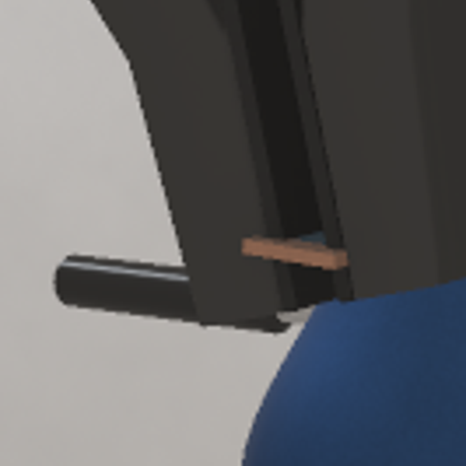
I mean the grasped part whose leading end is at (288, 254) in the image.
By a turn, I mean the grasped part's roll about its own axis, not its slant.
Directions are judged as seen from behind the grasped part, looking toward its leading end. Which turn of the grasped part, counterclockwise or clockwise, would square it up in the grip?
Clockwise

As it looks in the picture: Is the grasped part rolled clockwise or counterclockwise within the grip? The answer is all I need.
Clockwise

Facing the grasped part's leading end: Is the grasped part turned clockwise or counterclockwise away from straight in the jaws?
Clockwise

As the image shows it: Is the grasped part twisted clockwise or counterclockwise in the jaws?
Clockwise
